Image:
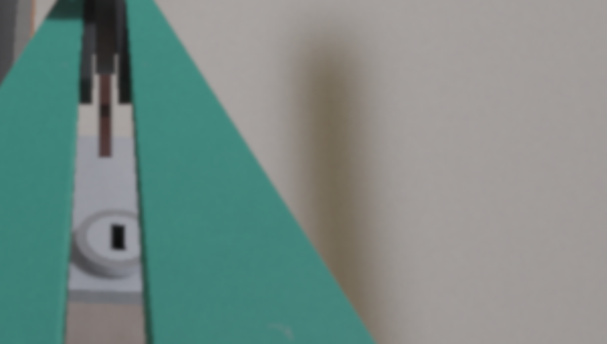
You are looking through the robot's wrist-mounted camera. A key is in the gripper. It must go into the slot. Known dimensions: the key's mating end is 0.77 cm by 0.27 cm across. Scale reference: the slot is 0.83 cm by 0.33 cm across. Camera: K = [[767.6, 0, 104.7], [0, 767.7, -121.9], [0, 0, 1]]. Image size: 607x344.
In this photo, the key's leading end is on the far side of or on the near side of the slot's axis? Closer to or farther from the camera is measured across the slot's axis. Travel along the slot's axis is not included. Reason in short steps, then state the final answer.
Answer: Tip at [105, 154], slot at [118, 237]
Gap along the axis ≈ 22.6 mm
Pushed straight in, it lands at [100, 246]
Its miss has a component of 11.0 px to the near side
Scale that way ≈ 3.25 px/mm
Offset = 11.0 / 3.25 = 3.4 mm
Answer: near side
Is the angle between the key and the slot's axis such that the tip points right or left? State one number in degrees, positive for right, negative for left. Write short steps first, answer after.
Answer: Tip at [105, 154]
30 mm back along its center line: [105, 21]
If it were straight, that would be at [112, 22]
The difference has a component of 6.9 px left
At about 5.04 px/mm, that's 6.9 / 5.04 = 1.4 mm
Its back end leans asin(1.4 / 30) = 3° that way, so its tip points right
Answer: 3
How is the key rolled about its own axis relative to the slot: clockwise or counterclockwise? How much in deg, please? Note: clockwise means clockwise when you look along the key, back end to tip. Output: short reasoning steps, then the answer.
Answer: Across its tip, its midline runs from [98, 154] to [111, 154]
Matched to the slot, that would run from [98, 154] to [111, 154]
So it's rolled about 0°
Answer: 0°
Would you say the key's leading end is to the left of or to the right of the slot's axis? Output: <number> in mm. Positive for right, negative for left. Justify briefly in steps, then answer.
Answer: Tip at [105, 154], slot at [118, 237]
Gap along the axis ≈ 22.6 mm
Pushed straight in, it lands at [100, 246]
Its miss has a component of 17.0 px left
Scale that way ≈ 4.6 px/mm
Offset = 17.0 / 4.6 = 3.7 mm
Answer: -3.7
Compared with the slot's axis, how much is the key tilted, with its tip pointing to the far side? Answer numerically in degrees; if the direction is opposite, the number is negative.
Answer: -1
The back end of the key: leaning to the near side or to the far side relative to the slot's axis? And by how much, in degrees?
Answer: 1° to the far side
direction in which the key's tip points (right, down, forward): [0.00, 0.97, 0.24]
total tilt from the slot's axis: 3°
